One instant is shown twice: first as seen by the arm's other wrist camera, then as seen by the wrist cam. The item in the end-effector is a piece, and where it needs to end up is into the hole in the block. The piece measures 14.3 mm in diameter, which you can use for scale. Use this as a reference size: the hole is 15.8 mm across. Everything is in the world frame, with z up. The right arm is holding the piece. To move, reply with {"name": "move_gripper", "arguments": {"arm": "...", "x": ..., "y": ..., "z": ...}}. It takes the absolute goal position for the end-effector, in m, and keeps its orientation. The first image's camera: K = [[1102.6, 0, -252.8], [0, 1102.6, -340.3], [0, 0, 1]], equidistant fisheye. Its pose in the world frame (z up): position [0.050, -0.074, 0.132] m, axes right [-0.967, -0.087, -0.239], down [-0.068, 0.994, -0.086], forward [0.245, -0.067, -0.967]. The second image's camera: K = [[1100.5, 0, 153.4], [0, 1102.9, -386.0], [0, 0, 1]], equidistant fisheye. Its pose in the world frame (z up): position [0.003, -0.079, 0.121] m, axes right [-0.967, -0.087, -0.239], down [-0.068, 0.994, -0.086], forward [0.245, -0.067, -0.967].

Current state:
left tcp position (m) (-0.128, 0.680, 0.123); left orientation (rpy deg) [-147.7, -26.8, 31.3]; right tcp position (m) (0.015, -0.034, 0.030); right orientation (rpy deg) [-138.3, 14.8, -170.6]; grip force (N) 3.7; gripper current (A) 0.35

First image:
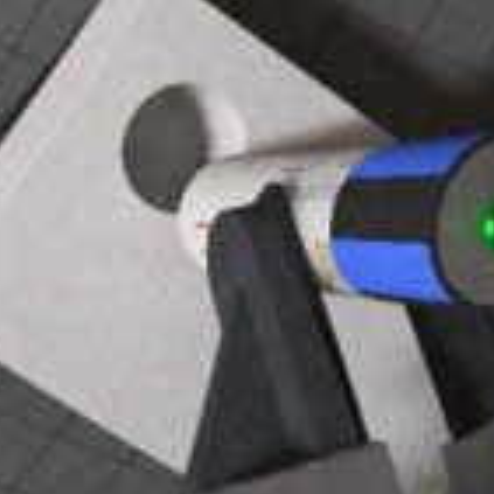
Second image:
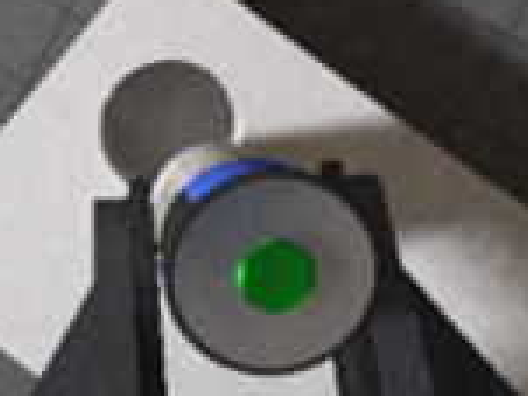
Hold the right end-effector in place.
{"name": "move_gripper", "arguments": {"arm": "right", "x": 0.015, "y": -0.034, "z": 0.030}}
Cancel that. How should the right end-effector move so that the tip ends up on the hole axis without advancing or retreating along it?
{"name": "move_gripper", "arguments": {"arm": "right", "x": 0.021, "y": -0.042, "z": 0.029}}
